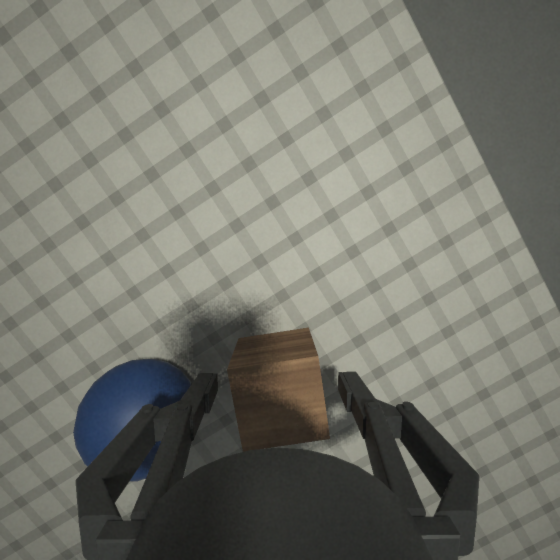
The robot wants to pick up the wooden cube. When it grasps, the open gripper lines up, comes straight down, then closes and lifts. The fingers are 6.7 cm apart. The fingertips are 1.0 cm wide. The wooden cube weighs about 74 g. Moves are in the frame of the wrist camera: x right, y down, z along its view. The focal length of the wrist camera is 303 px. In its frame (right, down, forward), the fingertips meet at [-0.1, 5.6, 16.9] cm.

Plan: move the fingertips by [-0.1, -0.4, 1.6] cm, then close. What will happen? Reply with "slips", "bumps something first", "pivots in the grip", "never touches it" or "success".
success
